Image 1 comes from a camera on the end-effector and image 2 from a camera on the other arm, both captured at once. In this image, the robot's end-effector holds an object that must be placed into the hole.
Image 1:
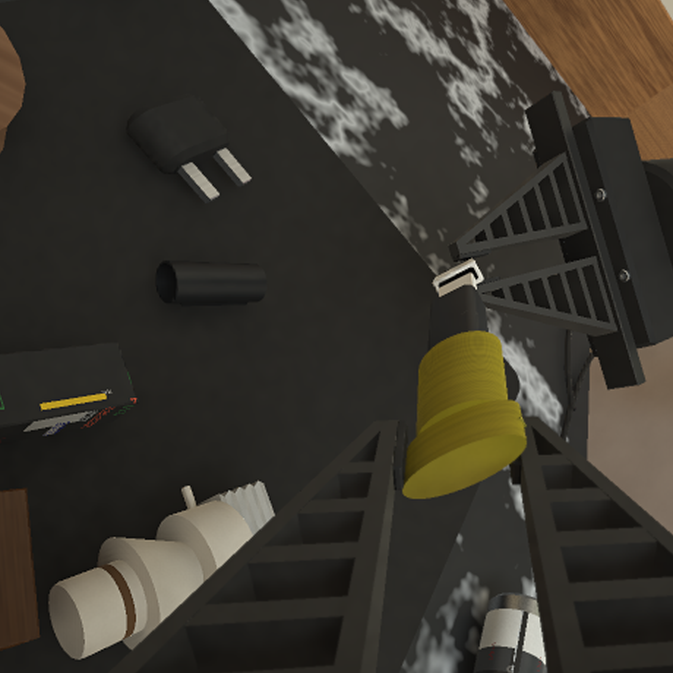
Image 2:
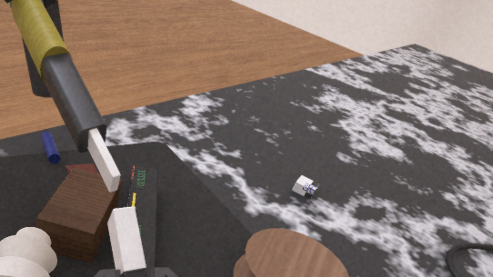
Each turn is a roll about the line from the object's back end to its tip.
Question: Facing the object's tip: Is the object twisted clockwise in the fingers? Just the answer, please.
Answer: yes

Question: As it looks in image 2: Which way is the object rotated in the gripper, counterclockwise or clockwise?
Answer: clockwise

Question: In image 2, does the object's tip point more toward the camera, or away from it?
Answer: toward

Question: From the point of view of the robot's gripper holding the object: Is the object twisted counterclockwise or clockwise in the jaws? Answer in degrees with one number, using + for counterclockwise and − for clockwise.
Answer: 27

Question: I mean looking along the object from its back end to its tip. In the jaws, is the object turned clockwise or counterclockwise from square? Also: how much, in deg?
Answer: counterclockwise, 27°
